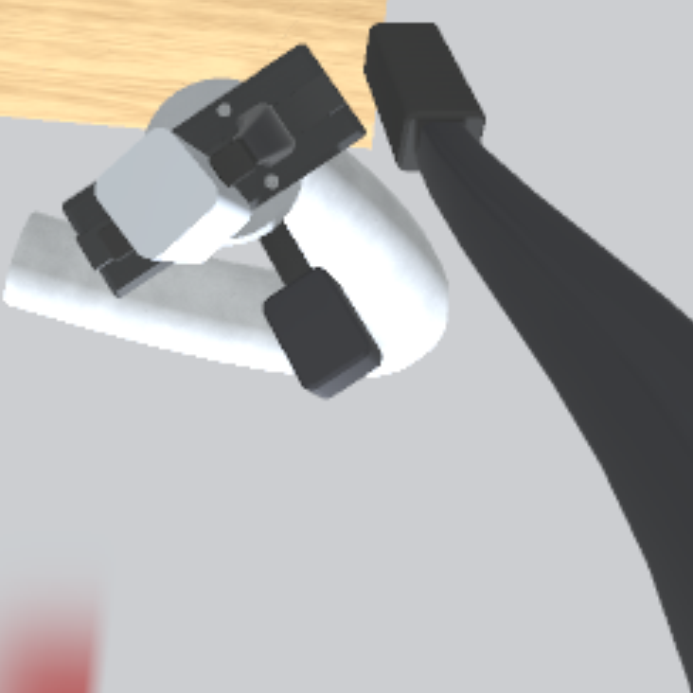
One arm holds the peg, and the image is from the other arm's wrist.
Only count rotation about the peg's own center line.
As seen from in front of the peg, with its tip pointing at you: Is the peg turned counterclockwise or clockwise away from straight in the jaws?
counterclockwise
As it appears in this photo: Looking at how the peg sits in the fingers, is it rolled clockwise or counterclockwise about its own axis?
counterclockwise
